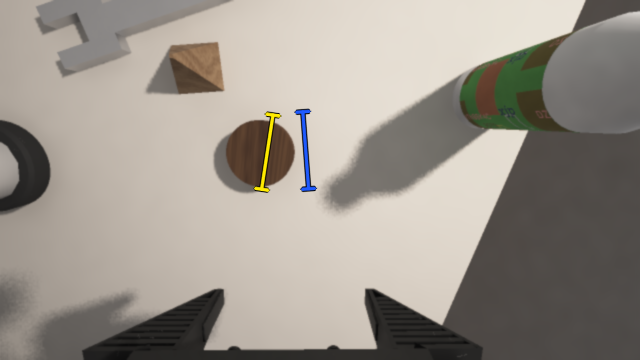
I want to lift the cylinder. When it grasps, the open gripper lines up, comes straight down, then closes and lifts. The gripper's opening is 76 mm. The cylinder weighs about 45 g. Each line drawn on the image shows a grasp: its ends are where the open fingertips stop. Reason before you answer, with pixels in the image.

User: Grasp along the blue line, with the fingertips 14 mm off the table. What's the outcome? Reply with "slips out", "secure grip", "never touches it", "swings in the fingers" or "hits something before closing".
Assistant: Open fingertips: (302, 111) and (308, 188)
Way in: clear.
Between the pads: nothing. They close 7 mm to the side of it.
Answer: never touches it
